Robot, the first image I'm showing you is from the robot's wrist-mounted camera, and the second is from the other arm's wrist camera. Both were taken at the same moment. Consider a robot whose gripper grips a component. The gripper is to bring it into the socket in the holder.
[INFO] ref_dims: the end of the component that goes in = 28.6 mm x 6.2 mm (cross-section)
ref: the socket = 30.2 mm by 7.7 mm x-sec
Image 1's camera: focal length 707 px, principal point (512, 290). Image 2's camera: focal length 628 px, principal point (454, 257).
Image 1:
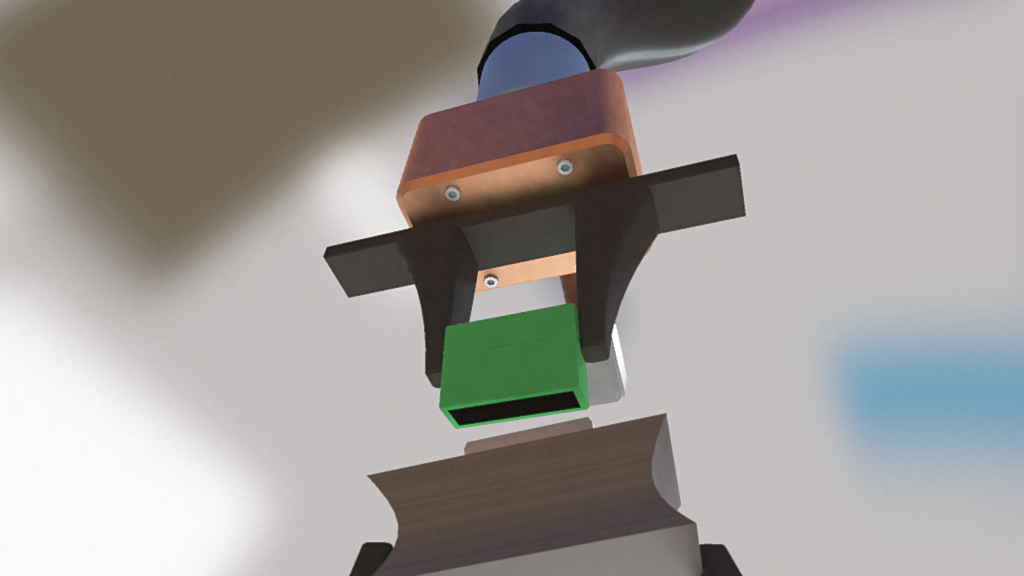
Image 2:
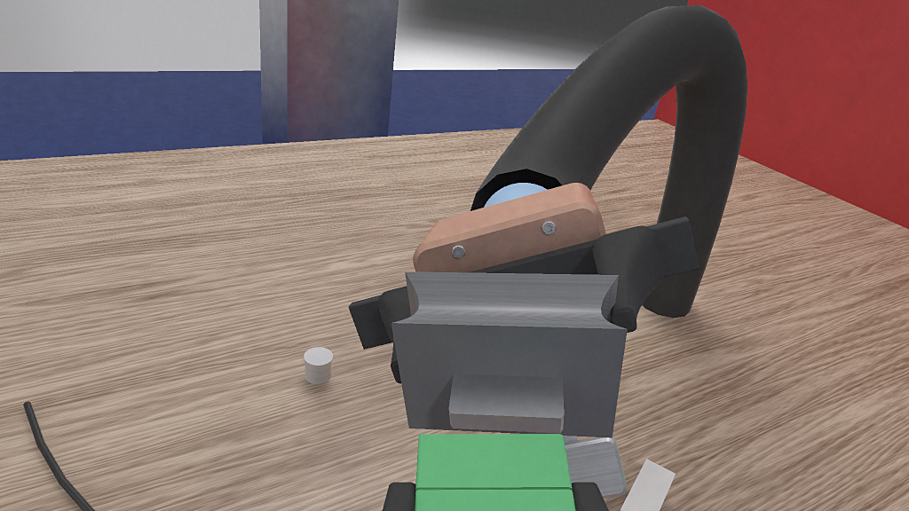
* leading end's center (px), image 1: (529, 435)
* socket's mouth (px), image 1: (513, 408)
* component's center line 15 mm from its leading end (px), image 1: (537, 499)
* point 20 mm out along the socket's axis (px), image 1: (513, 490)
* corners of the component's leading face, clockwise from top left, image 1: (467, 442), (587, 416), (592, 429), (474, 454)
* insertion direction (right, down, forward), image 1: [0.01, -0.77, 0.64]
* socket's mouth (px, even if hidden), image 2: (490, 447)
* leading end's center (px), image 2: (505, 423)
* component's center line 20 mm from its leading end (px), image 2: (508, 364)
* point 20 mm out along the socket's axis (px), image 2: (486, 383)
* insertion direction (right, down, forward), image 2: [0.00, 0.60, -0.80]
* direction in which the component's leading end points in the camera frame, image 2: [-0.10, 0.60, -0.79]
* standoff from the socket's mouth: 8.5 mm
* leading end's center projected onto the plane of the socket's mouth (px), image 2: (508, 452)
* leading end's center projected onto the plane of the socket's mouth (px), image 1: (529, 402)
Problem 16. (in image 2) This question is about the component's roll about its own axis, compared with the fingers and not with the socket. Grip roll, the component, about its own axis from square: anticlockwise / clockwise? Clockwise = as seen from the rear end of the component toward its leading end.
anticlockwise
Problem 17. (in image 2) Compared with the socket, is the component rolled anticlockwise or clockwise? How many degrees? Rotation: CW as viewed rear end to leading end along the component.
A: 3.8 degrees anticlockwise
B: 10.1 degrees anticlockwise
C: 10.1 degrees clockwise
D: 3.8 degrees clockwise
D
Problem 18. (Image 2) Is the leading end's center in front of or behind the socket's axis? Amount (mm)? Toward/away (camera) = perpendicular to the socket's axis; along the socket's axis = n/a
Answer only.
2.2 mm behind
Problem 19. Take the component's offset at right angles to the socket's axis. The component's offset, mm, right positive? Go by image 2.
4.2 mm
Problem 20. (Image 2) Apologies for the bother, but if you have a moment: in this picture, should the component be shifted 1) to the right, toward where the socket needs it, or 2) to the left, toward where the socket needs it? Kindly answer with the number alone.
2
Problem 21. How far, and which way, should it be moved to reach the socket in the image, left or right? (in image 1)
3.6 mm left
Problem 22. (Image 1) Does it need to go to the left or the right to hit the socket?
left
